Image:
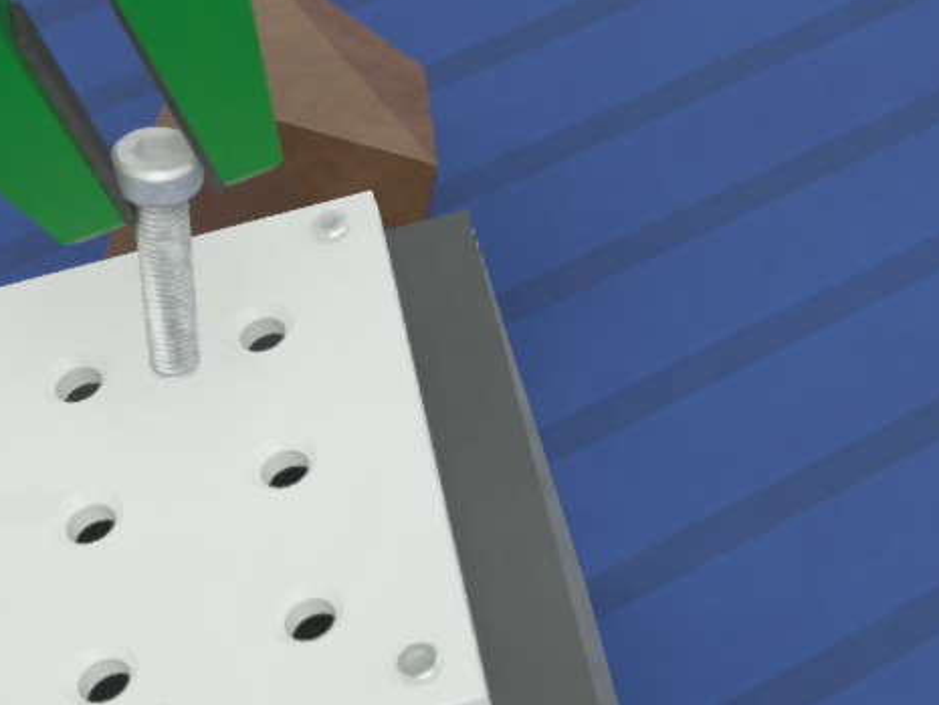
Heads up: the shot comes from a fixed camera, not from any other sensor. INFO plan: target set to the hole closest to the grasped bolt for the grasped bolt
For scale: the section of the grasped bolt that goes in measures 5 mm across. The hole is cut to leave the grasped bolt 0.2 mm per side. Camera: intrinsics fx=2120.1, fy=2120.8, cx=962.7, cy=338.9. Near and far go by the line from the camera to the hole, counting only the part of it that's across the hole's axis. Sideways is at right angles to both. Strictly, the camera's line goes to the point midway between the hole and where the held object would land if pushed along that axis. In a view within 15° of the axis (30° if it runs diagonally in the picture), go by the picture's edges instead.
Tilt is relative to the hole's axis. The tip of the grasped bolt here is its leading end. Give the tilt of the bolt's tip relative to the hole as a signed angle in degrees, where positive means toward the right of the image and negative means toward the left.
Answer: -15°

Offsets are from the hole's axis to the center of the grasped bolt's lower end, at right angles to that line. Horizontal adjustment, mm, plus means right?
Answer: 5 mm

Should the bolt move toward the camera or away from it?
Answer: away

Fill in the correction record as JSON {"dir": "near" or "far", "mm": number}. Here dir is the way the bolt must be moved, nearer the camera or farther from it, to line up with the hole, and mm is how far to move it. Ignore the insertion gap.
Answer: {"dir": "far", "mm": 1}
